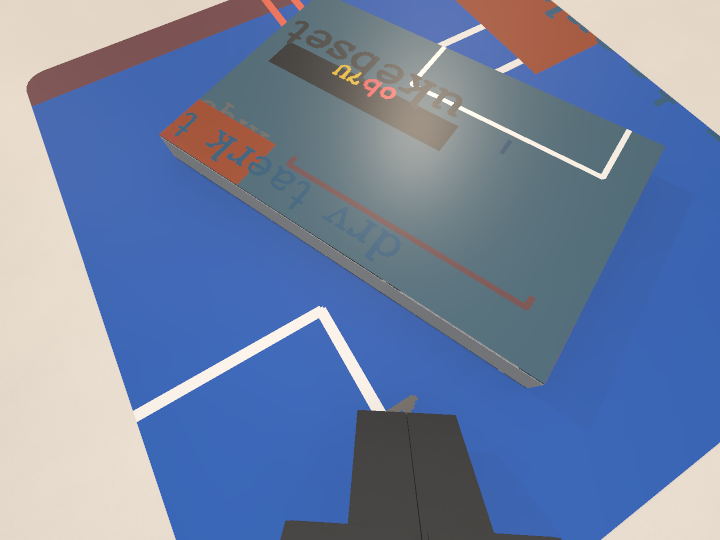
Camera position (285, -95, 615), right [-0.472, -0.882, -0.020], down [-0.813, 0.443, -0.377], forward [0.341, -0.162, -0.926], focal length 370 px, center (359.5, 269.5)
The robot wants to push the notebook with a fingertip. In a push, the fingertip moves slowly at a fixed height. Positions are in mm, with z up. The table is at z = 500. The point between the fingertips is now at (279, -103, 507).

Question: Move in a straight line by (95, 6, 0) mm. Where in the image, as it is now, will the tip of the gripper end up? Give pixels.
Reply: (251, 178)

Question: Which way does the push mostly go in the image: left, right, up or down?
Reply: up

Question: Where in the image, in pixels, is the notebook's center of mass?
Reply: (404, 152)

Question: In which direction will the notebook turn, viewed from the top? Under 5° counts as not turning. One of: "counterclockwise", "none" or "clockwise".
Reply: clockwise

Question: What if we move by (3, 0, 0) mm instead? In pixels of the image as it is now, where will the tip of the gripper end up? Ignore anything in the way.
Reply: (398, 416)
